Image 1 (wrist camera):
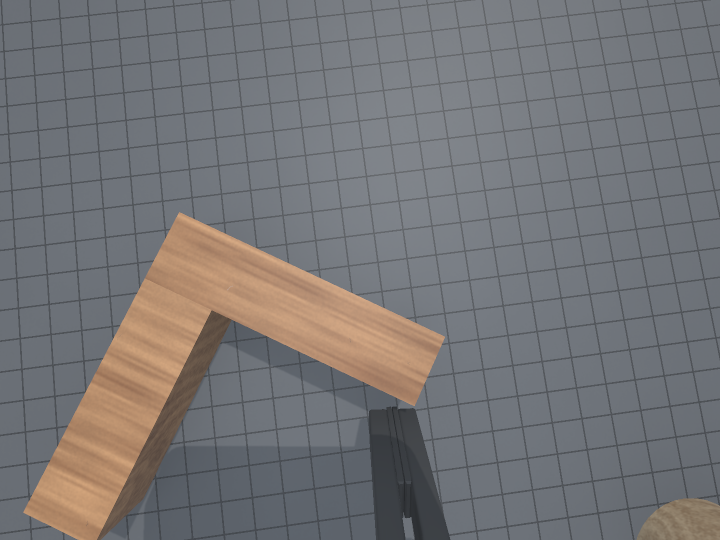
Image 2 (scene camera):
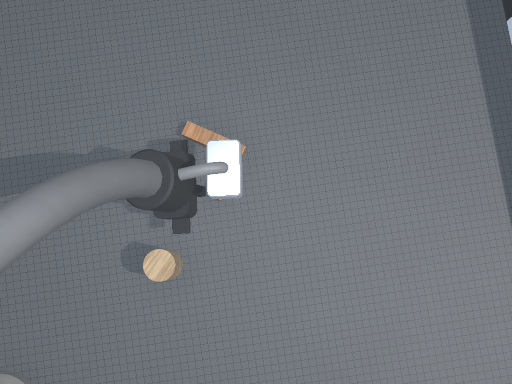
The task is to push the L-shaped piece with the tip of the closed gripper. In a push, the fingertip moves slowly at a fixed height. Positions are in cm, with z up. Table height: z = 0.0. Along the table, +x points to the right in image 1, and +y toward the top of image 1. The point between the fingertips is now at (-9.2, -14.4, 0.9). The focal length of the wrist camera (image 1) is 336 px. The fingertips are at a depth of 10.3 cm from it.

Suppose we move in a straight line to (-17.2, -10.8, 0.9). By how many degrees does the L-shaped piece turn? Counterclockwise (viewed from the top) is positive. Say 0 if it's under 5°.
0

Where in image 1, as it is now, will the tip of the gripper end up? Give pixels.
(130, 304)

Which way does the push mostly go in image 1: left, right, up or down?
left

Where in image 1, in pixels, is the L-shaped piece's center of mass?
(231, 346)

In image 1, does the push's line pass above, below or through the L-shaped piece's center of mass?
Through it

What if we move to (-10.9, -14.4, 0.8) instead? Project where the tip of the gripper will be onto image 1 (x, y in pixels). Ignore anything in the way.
(334, 419)
